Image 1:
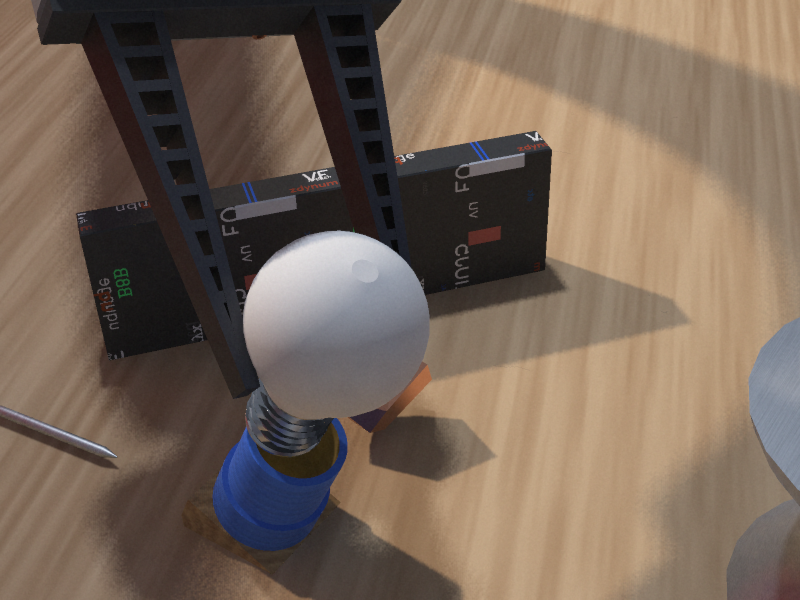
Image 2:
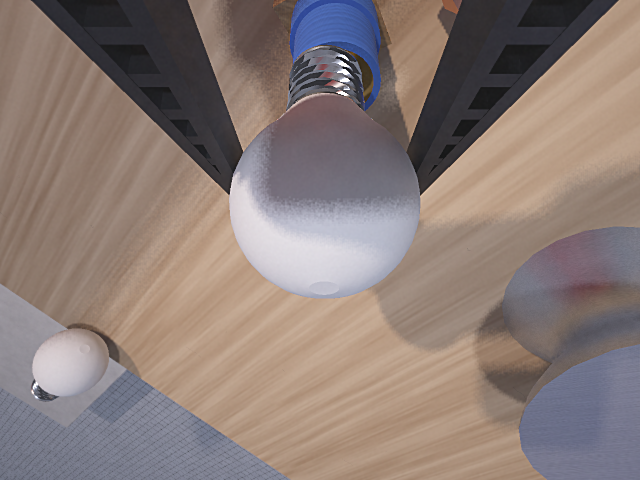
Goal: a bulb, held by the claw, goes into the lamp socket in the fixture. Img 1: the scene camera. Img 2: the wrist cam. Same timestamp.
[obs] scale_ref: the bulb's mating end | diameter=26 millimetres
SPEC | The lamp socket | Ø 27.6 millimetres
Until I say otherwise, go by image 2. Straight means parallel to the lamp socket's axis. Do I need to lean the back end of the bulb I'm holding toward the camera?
Yes.
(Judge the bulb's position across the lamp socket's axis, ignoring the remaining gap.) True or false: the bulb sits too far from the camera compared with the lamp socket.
False
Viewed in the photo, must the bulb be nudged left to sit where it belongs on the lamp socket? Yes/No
No
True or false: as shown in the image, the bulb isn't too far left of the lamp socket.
False
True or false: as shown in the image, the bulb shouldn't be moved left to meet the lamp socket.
True
